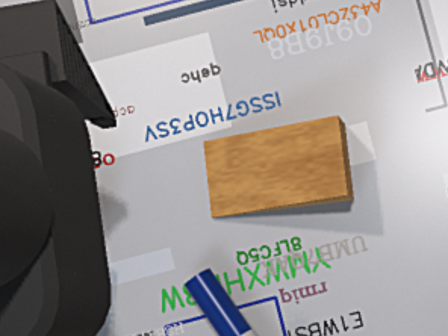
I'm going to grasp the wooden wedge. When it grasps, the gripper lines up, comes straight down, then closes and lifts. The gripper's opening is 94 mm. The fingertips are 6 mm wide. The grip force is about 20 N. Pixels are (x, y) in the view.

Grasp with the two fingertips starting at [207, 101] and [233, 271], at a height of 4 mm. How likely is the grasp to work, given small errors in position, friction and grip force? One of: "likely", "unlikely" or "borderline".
borderline
